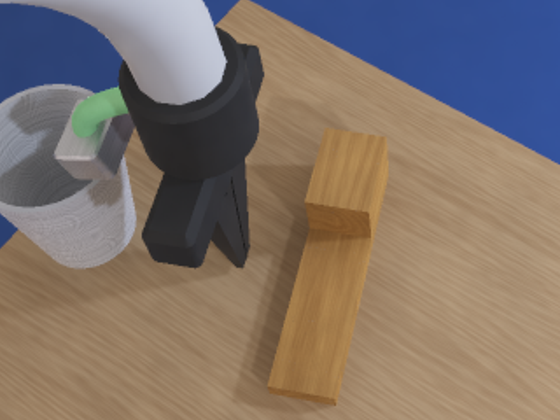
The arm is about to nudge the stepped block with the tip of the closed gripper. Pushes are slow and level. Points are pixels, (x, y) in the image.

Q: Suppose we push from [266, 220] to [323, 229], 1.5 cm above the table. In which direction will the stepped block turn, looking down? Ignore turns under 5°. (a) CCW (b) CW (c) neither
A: c
